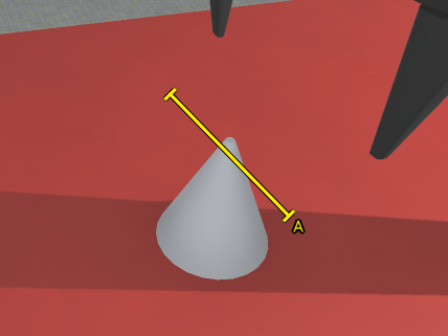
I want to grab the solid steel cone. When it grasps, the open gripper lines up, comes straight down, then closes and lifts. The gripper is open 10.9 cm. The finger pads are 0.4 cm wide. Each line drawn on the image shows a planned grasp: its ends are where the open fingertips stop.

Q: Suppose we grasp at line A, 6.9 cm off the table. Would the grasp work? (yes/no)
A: no
